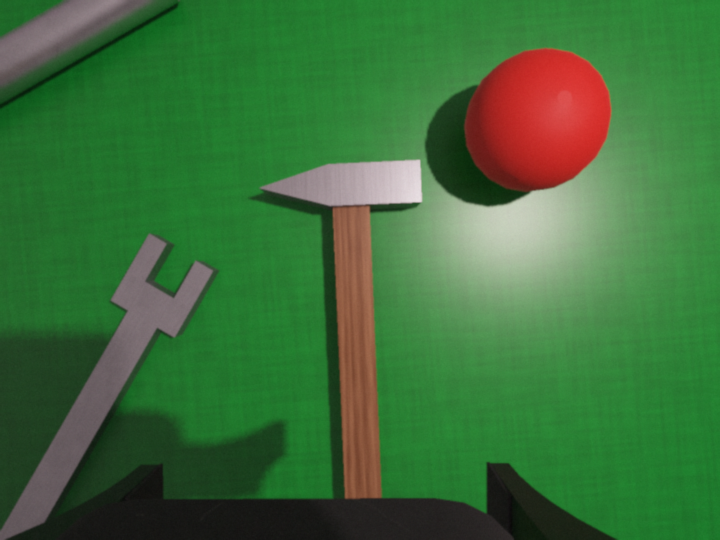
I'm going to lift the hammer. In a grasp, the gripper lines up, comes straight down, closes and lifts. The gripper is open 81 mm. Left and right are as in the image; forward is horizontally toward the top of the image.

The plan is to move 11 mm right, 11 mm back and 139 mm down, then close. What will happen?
The fingers miss it, and close on air.

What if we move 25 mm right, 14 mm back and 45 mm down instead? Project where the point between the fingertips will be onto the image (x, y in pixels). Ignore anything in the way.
[407, 469]

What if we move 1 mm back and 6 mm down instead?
[326, 488]
